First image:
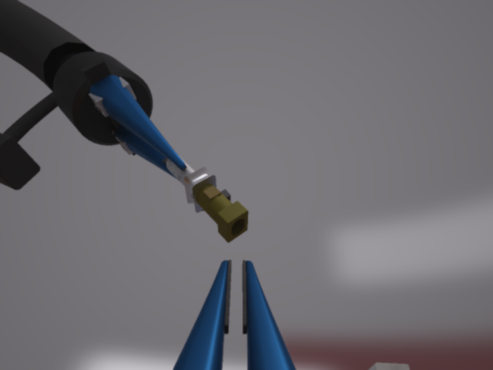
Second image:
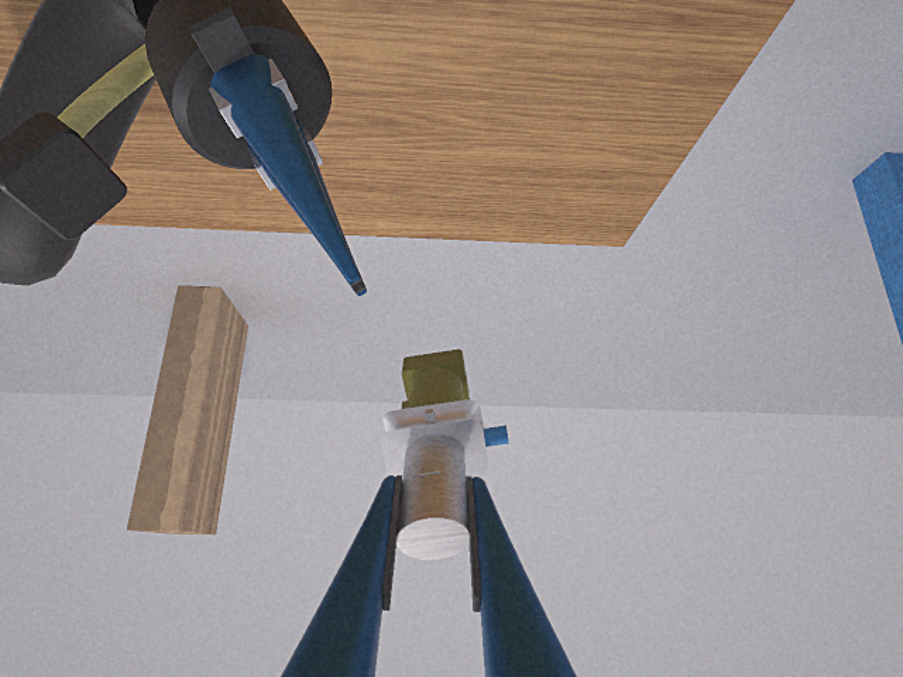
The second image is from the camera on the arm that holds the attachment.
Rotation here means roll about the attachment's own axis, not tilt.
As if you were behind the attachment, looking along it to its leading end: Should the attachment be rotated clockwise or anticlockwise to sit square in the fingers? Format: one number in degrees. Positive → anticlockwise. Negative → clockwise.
-11

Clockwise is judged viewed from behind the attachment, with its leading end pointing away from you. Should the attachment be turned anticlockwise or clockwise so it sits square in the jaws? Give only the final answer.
Clockwise

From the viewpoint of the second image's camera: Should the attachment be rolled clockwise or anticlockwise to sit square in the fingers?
Clockwise

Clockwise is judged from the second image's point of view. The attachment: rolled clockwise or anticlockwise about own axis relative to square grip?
Anticlockwise
